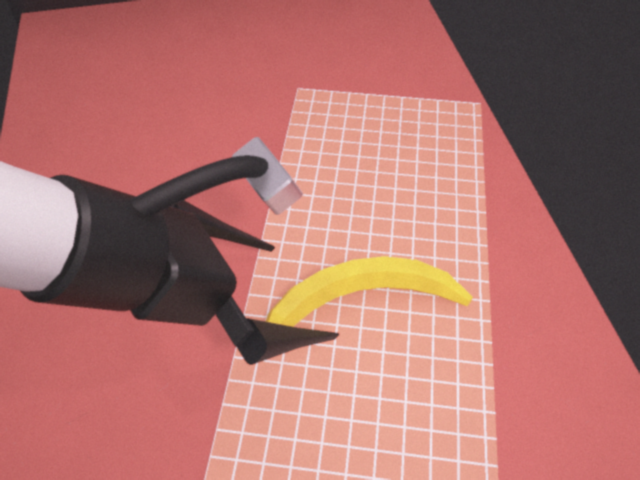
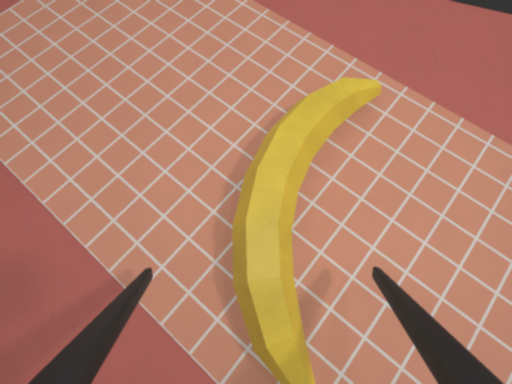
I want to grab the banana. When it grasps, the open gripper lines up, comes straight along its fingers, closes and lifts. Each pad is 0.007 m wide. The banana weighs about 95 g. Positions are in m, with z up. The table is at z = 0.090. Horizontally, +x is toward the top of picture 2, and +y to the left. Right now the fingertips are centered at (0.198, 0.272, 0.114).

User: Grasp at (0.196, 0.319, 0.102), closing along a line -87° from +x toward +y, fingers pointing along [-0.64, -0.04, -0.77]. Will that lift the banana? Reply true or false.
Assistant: false
